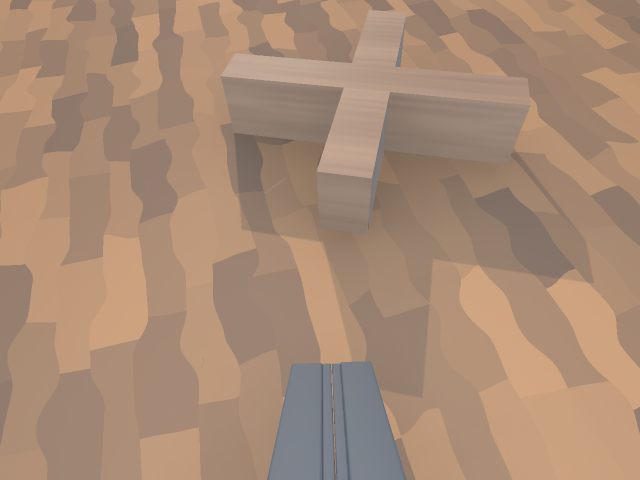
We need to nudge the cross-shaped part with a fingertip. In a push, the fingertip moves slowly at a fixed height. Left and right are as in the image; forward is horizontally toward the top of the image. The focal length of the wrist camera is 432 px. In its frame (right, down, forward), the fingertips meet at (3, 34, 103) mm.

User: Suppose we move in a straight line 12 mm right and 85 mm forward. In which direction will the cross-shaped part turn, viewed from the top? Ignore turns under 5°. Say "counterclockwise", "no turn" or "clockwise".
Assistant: no turn

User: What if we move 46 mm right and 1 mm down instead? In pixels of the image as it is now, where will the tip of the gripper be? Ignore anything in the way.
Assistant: (528, 381)
